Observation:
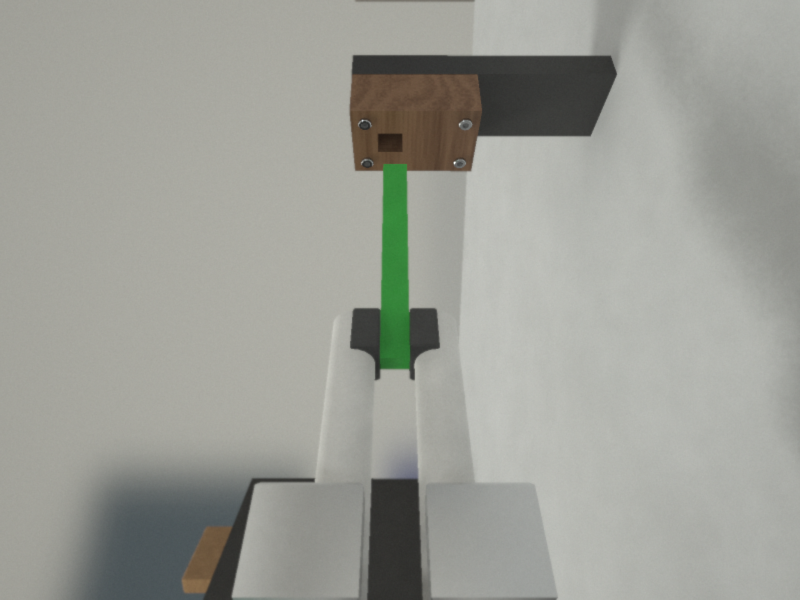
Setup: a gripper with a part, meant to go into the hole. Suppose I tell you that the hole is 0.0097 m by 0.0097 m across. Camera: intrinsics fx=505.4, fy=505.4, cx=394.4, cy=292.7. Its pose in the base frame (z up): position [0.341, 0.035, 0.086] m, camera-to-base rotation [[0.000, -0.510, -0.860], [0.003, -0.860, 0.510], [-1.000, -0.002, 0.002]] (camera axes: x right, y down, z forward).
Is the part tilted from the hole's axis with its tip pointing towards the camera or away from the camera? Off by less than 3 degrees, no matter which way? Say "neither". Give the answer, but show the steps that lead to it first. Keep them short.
If it were straight, the part would be seen about 46° from end-on
It's seen about 46° from end-on
Its back end leans 46 - 46 = 0°
=> neither

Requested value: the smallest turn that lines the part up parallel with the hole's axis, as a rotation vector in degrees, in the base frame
[0, 0, 0]

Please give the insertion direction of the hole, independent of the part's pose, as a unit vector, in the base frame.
[0.00, 1.00, 0.00]

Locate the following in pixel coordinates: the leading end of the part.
[395, 172]

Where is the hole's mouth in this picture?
[390, 142]

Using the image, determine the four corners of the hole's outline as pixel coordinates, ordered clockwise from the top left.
[377, 133], [402, 133], [402, 152], [378, 152]

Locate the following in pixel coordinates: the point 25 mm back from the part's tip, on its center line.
[395, 223]

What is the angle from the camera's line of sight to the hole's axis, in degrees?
43

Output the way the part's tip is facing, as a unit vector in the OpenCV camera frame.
[0.00, -0.86, 0.51]

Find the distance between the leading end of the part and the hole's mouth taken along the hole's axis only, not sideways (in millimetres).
15.0

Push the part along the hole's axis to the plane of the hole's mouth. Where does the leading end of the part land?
[395, 144]

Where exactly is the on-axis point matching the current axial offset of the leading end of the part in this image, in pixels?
[389, 170]
